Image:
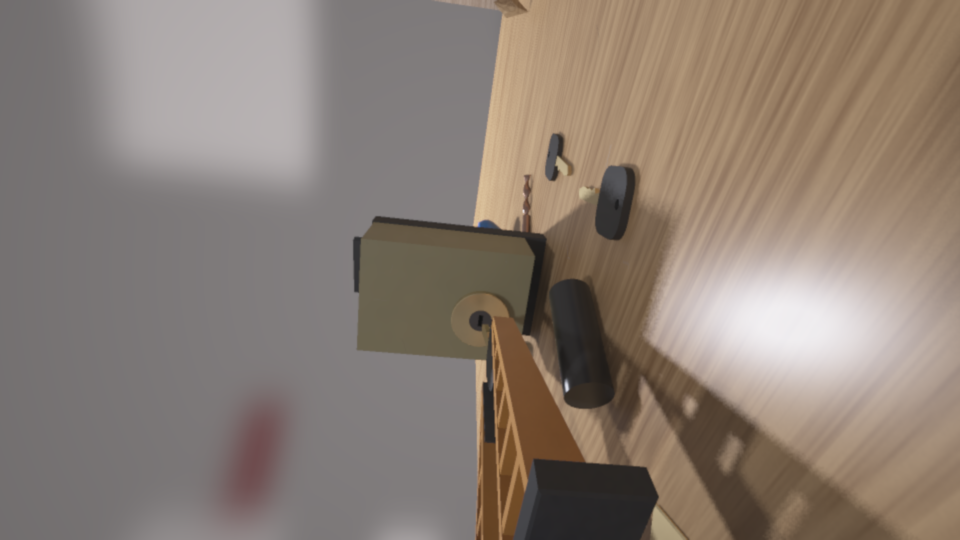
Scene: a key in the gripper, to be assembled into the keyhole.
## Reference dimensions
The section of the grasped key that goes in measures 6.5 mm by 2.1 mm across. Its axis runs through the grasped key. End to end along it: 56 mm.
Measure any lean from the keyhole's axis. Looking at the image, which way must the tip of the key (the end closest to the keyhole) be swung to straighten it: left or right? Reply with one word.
right
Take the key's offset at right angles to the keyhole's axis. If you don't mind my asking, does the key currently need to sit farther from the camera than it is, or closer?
farther
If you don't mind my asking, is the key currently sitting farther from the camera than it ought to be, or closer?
closer
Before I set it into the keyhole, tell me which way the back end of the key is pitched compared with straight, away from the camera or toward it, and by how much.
Toward the camera by 10°
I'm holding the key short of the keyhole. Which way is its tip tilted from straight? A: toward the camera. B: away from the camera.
B
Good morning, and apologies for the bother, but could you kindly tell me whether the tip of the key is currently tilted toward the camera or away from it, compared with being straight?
Away
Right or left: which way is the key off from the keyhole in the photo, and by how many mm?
Right, 2 mm
